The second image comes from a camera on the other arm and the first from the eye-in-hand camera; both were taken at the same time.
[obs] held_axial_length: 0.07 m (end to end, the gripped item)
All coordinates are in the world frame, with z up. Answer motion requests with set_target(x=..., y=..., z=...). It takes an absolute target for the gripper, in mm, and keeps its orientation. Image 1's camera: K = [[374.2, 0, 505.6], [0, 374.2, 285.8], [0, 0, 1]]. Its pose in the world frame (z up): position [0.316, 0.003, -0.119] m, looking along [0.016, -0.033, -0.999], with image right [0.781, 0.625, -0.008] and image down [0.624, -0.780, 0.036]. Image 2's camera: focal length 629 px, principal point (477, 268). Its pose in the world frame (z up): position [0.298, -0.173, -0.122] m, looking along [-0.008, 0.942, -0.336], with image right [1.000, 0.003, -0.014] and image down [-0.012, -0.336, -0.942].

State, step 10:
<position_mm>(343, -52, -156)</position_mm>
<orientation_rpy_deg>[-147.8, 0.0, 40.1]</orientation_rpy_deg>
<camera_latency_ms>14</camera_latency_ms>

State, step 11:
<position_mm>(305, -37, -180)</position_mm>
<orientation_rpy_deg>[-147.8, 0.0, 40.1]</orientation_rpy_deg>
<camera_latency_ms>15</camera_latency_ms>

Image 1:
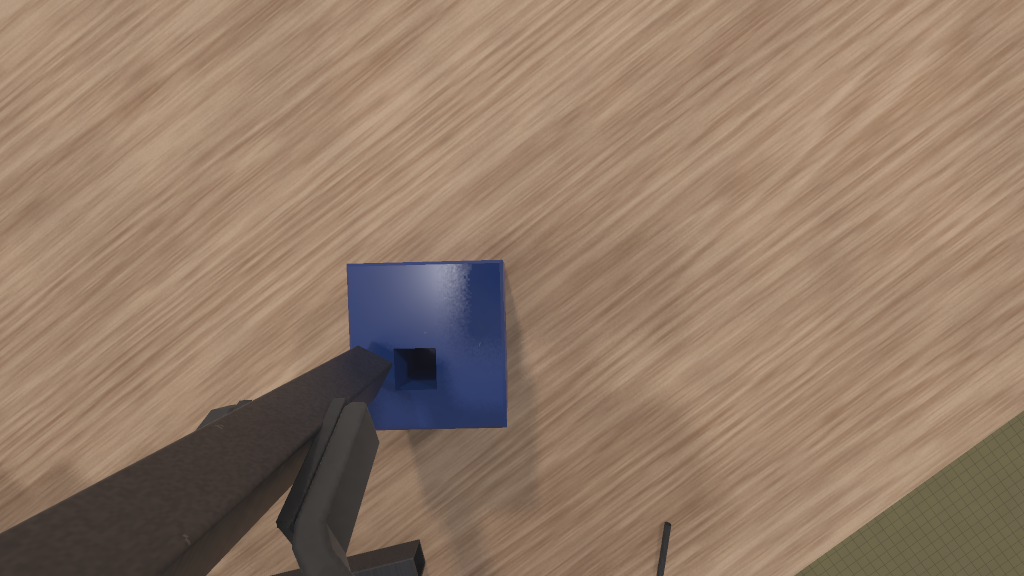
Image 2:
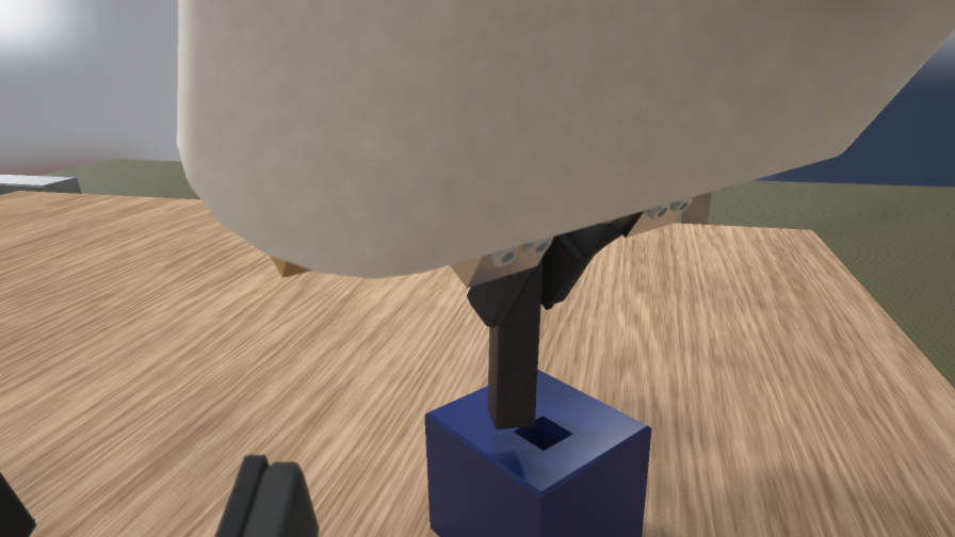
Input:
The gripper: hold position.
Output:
set_target(x=305, y=-37, z=-180)

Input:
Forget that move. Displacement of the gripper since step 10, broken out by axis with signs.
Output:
(-38, 15, -24)

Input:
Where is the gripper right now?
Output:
(305, -37, -180)
